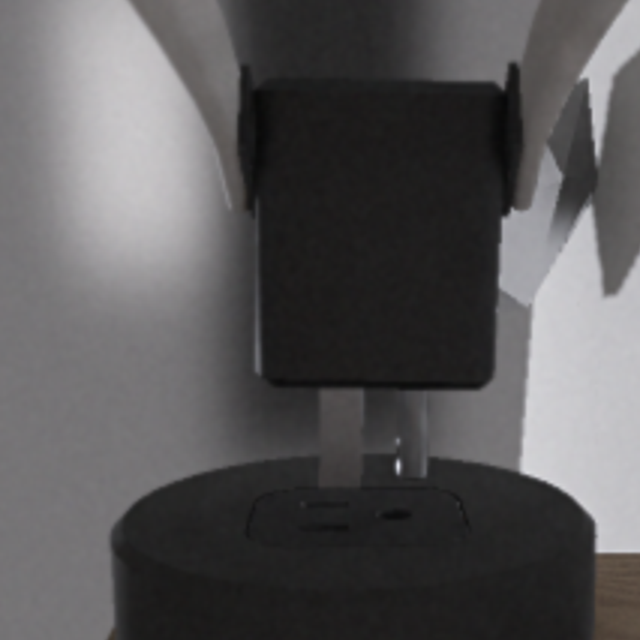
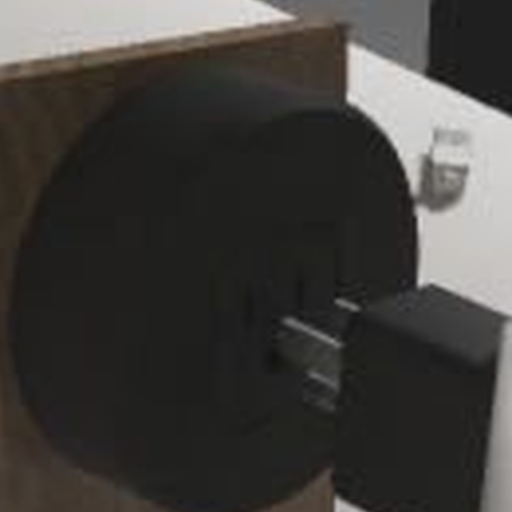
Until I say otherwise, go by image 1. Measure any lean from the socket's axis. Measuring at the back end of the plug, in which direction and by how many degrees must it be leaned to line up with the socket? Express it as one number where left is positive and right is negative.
+1.5°
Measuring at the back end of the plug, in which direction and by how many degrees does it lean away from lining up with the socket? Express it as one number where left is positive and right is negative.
-1.5°
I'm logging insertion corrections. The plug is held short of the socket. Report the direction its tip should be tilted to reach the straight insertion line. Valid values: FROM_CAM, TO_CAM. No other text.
TO_CAM
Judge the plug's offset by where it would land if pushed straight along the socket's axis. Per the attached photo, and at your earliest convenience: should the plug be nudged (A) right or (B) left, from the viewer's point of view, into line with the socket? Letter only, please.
B
